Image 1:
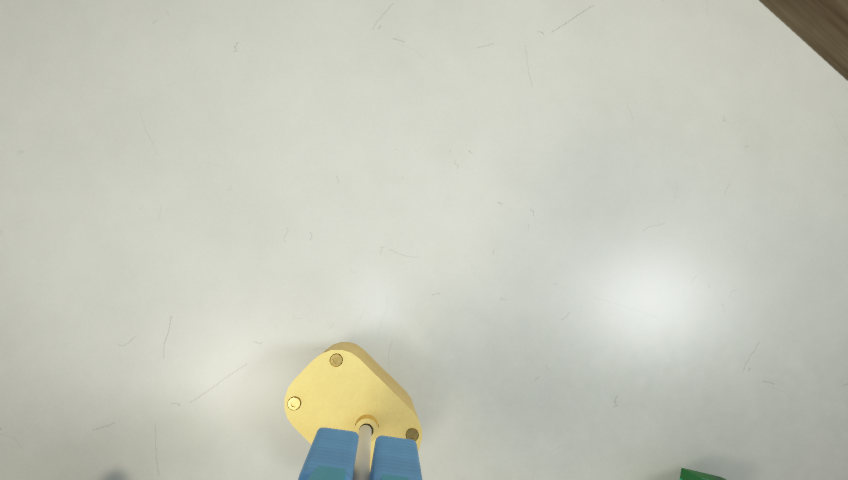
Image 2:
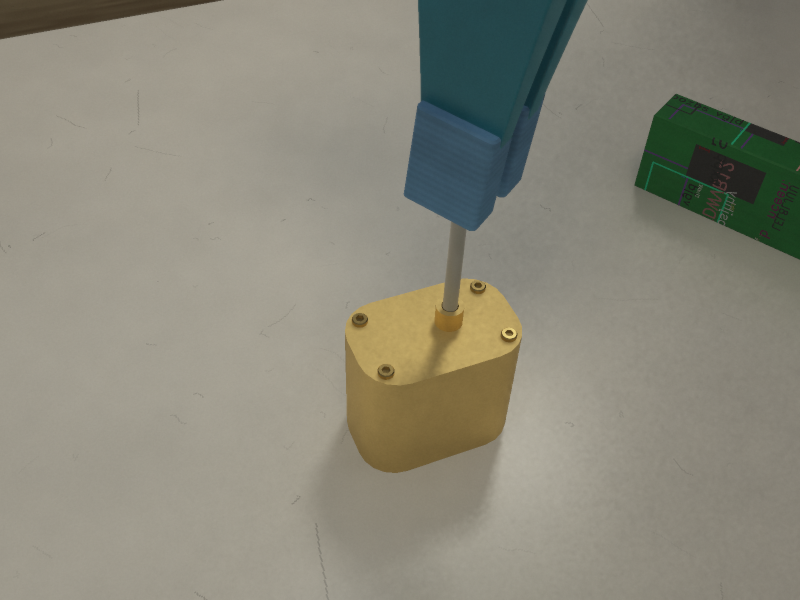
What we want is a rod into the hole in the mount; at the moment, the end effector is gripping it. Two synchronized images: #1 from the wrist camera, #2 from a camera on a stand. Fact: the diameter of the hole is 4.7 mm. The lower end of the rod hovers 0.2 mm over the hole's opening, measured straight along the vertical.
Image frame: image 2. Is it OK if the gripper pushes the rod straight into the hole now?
Yes. It's lined up and straight, so push it straight in.
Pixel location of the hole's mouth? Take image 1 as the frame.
[366, 431]
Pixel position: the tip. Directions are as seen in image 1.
[365, 431]
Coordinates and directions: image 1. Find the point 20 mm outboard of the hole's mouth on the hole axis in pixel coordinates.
[364, 448]
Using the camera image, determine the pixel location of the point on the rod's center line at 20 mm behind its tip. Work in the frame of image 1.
[363, 449]
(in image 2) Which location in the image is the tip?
[450, 306]
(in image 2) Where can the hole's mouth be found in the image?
[450, 305]
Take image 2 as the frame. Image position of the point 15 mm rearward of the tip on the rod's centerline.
[454, 265]
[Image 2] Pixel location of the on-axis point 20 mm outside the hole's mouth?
[455, 250]
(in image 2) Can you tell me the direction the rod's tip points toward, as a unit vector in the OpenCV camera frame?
[-0.03, 0.69, 0.72]
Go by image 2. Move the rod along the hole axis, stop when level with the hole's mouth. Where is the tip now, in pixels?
[450, 306]
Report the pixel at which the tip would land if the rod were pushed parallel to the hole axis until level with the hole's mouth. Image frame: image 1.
[365, 431]
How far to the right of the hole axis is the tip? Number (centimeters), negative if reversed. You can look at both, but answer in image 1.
-0.03
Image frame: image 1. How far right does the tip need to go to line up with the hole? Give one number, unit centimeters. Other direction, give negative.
0.03
